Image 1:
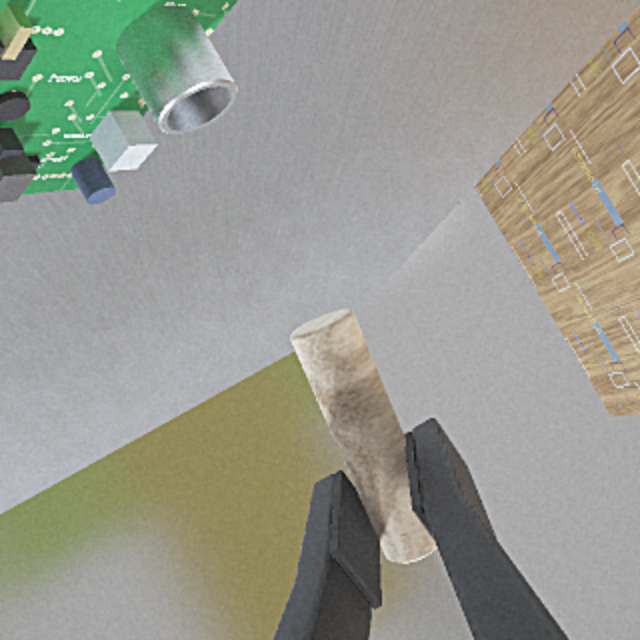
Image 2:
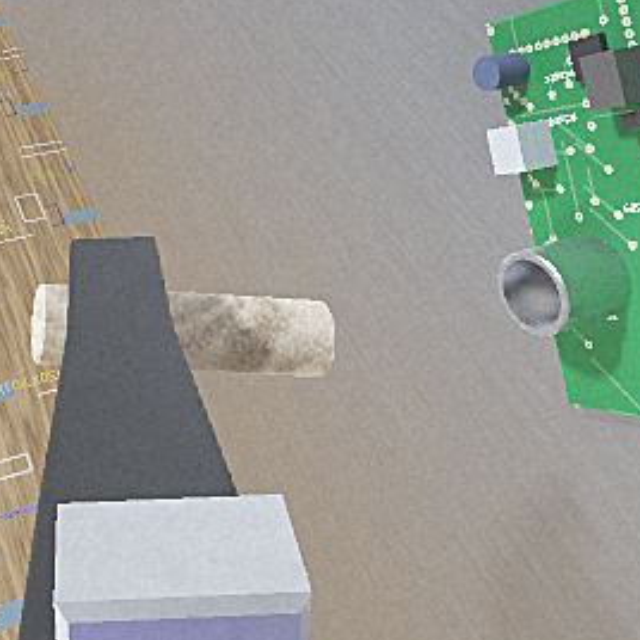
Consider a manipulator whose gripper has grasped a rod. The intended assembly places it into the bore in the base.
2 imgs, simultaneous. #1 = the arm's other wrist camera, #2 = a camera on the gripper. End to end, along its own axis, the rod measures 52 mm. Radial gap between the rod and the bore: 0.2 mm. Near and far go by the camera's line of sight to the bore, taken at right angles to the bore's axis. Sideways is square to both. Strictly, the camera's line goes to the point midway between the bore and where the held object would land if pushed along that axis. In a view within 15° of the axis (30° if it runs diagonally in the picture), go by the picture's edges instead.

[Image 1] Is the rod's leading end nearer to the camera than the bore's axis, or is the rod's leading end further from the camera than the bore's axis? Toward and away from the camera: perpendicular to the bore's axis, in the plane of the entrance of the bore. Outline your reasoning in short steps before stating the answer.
Image 1: tip at (320, 321), bore at (199, 109)
Image 2: tip at (321, 338), bore at (530, 293)
Let g be the gap along the axis, d the offset away from image 1's camera, and s the offset to the right in image 1
s ≈ -0.4 mm
In image 1 it looks 44.1 mm out along the axis: 0.91 g + 0.41 d = 44.1
In image 2 it looks -2.7 mm across the axis (down is positive): -0.8 d + 0.6 s = -2.7
Solving: g = 47.1 mm, d = 3.1 mm
Answer: Further
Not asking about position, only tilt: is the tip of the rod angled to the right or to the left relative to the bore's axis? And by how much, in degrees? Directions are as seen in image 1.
7° right
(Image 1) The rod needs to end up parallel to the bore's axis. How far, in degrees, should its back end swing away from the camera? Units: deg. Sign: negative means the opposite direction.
-16
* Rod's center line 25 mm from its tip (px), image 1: (368, 434)
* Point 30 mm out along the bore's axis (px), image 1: (277, 242)
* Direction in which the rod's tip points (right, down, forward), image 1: [-0.37, -0.90, -0.23]
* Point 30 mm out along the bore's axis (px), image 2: (407, 329)
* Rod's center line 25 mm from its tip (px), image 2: (187, 331)
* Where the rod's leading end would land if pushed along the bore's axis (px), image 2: (519, 282)
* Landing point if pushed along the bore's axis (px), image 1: (201, 116)
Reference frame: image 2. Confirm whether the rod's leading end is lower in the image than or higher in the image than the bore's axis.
Higher
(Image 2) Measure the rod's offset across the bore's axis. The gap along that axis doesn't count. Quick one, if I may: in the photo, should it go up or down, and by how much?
Down, 2.7 mm
